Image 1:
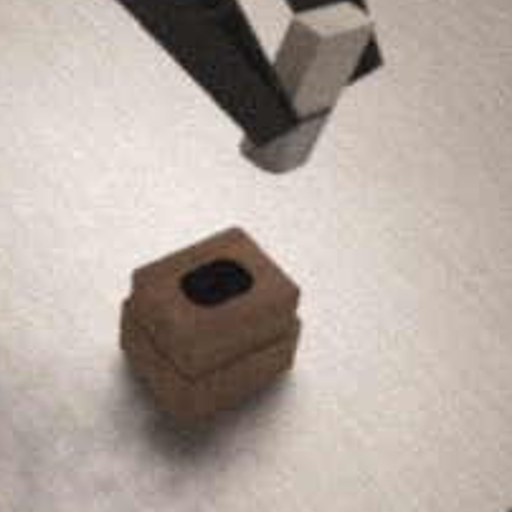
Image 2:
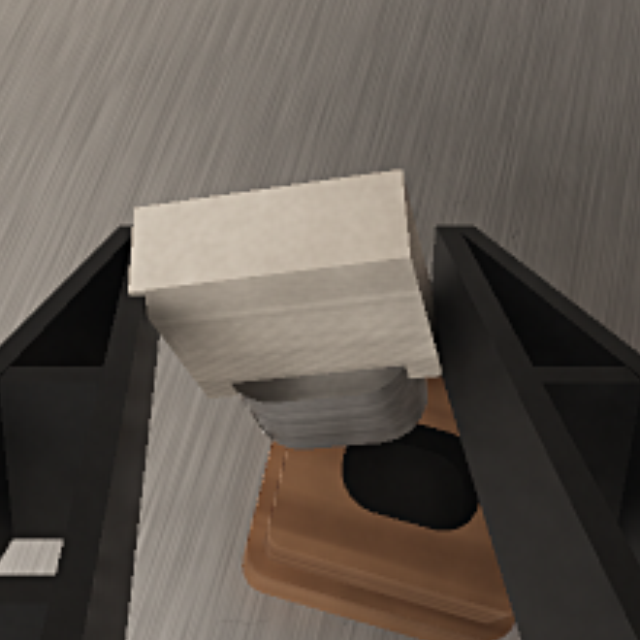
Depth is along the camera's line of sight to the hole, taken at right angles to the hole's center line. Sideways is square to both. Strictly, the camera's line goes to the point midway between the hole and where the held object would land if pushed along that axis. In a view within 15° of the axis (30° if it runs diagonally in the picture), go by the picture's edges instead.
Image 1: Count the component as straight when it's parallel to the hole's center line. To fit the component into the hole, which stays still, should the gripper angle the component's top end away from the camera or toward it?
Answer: Angle the top end 12.7 degrees toward the camera.
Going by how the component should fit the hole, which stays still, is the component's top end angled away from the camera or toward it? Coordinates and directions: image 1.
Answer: The top end is angled 12.7 degrees away from the camera.
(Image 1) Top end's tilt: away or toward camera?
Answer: away
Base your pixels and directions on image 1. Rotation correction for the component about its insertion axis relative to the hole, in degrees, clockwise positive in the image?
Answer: +15.2
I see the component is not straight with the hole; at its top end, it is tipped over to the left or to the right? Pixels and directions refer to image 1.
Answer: It is tipped to the right.
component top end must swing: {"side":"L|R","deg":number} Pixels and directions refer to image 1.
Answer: {"side":"L","deg":13.8}
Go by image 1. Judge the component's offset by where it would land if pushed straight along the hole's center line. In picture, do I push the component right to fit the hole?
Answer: No
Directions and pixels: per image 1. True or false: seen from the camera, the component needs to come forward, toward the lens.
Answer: True
